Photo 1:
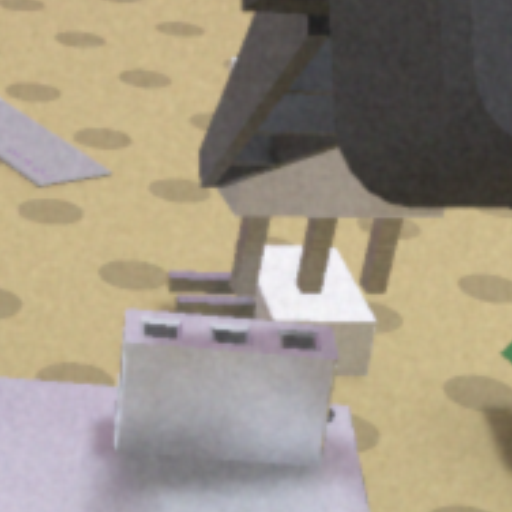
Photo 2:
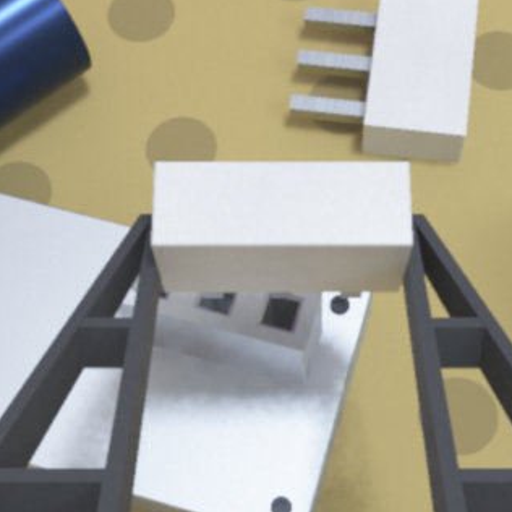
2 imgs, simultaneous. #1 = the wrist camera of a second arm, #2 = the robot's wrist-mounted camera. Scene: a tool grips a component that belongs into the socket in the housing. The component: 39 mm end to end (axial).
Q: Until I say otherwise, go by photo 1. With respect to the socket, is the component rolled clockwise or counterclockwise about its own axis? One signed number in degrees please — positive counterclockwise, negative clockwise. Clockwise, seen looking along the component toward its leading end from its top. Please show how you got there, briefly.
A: Across its leading end, its midline runs from [232, 290] to [381, 288]
Matched to the socket, that would run from [228, 279] to [387, 299]
So it's rolled about 16° counterclockwise
Answer: 16

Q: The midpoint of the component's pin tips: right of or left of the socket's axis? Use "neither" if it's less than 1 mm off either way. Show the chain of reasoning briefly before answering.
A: Leading end at [308, 289], socket at [230, 334]
Gap along the axis ≈ 9.3 mm
Pushed straight in, it lands at [300, 337]
Its miss has a component of 70.1 px right
Scale that way ≈ 5.79 px/mm
Offset = 70.1 / 5.79 = 12.1 mm
Answer: Right

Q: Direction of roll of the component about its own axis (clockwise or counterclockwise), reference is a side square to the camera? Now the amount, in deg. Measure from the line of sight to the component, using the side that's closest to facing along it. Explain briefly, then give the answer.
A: Across its leading end, its midline runs from [232, 290] to [381, 288]
Square to the camera, that would run from [229, 272] to [387, 305]
So it's rolled about 26° counterclockwise
Answer: Counterclockwise, 26°

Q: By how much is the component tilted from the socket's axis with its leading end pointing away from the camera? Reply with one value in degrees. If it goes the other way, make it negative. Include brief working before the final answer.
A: If it were straight, the component would be seen about 65° from end-on
It's seen about 63° from end-on
Its top leans 65 - 63 = 2° closer to the camera, so its leading end points farther from the camera
Answer: 2

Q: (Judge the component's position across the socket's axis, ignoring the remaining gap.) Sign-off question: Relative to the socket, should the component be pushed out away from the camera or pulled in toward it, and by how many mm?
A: In toward the camera, 2.4 mm

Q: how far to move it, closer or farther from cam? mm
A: closer, 2.4 mm

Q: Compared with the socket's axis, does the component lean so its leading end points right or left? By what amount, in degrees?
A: Left, 3°

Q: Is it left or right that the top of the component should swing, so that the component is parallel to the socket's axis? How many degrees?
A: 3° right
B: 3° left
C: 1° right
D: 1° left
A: B
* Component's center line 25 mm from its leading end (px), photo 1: [336, 156]
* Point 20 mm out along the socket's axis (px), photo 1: [244, 228]
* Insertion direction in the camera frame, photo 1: [-0.10, 0.88, 0.47]
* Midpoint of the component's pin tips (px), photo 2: [281, 288]
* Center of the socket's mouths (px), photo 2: [217, 294]
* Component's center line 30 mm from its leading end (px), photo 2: [281, 225]
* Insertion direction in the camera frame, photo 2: [0.03, 0.42, 0.91]
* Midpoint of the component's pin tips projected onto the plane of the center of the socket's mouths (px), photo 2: [283, 307]
